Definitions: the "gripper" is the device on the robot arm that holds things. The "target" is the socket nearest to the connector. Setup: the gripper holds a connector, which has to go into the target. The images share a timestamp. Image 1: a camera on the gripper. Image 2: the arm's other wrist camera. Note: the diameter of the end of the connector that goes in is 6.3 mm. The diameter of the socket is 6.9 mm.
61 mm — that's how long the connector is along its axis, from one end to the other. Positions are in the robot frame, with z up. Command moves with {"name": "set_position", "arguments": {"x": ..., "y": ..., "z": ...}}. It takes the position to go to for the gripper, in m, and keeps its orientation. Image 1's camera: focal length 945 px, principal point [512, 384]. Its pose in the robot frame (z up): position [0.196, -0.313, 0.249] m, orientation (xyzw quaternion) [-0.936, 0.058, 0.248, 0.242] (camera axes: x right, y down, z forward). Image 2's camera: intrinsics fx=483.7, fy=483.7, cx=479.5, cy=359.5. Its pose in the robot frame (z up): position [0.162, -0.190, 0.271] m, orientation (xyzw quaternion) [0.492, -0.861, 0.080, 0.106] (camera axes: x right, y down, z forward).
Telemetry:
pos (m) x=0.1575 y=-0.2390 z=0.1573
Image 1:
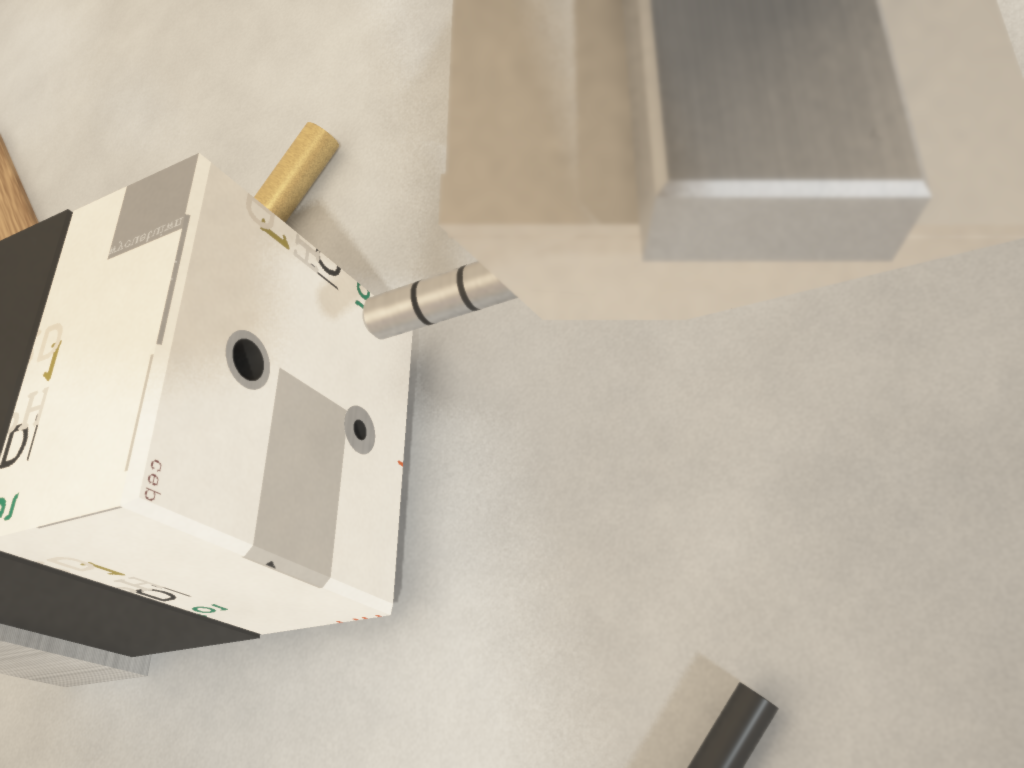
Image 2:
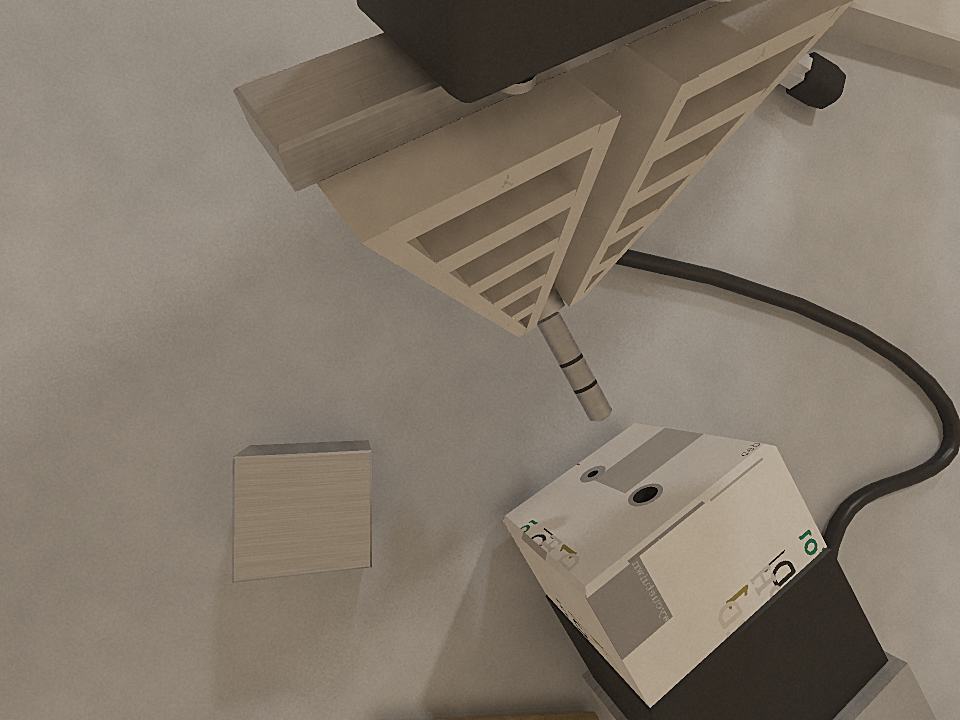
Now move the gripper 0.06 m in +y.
{"name": "set_position", "arguments": {"x": 0.1575, "y": -0.1790, "z": 0.1573}}
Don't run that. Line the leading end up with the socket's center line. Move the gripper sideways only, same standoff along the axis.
{"name": "set_position", "arguments": {"x": 0.1575, "y": -0.2391, "z": 0.1574}}
